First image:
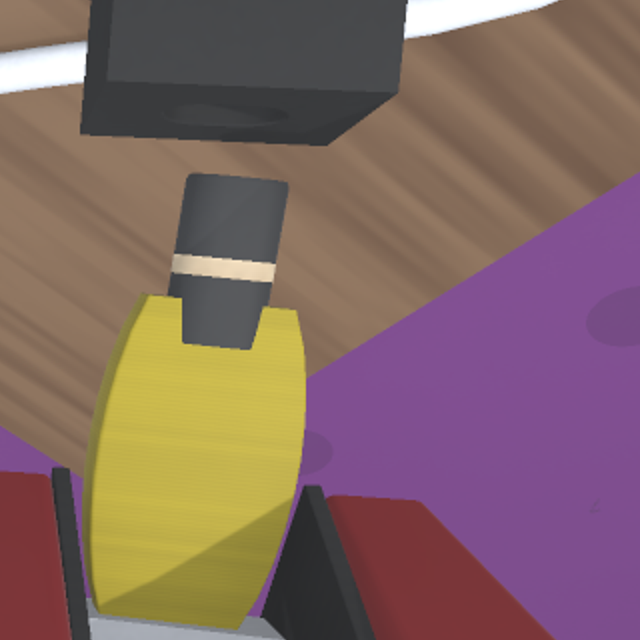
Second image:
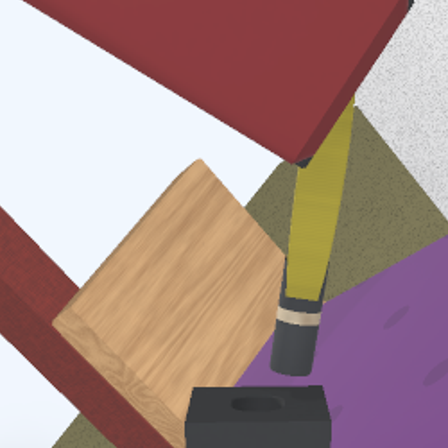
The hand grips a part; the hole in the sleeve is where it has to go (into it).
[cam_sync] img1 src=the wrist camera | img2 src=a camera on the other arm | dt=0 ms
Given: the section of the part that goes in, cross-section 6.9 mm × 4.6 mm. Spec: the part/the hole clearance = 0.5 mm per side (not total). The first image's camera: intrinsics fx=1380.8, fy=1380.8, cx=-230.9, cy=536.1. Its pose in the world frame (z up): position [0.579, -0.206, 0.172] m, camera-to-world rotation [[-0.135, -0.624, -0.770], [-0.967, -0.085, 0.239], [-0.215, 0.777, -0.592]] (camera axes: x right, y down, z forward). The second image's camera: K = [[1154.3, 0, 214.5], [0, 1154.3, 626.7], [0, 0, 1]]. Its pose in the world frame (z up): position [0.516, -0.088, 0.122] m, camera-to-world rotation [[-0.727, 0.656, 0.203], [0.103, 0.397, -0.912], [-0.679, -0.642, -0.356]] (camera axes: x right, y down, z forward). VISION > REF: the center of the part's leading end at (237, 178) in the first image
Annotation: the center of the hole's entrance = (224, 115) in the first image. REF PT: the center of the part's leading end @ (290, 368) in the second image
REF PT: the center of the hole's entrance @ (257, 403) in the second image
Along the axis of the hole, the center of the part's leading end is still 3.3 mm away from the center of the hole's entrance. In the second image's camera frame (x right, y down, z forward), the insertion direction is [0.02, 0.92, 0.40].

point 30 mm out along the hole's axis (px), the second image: (256, 98)
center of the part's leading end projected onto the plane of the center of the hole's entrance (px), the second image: (290, 398)
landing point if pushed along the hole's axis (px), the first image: (242, 129)
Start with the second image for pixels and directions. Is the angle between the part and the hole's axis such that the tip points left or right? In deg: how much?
left, 8°
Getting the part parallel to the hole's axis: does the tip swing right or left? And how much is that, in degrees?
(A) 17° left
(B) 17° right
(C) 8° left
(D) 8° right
D
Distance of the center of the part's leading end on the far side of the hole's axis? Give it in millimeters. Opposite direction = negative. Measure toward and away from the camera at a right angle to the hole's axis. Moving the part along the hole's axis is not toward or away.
2
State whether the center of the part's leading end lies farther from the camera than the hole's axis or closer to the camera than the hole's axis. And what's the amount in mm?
farther, 2 mm
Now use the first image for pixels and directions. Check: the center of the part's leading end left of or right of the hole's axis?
right
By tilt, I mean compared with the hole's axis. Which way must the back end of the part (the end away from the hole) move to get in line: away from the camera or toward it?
Toward it
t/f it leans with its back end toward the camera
false
